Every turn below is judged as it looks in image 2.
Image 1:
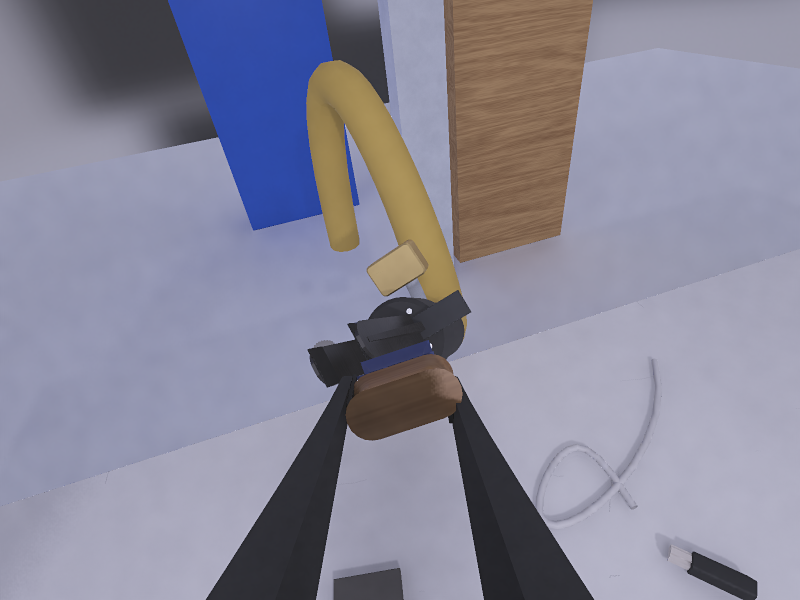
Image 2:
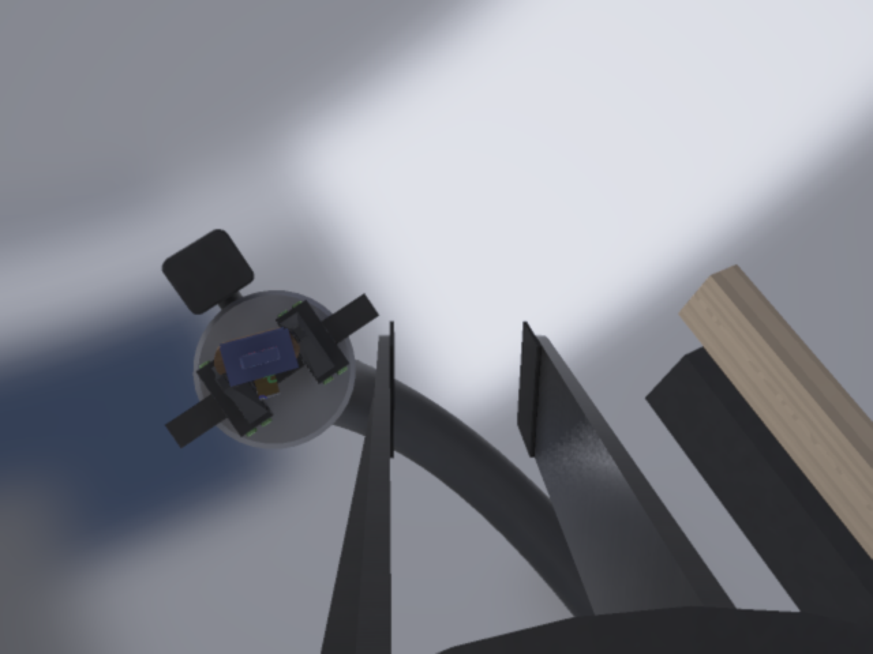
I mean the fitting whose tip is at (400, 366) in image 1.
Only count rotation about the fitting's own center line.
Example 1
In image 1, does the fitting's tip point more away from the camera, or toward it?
away
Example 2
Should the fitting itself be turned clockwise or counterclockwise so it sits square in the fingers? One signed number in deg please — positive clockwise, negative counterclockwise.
-18
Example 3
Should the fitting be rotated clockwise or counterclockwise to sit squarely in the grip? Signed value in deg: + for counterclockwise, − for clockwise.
18
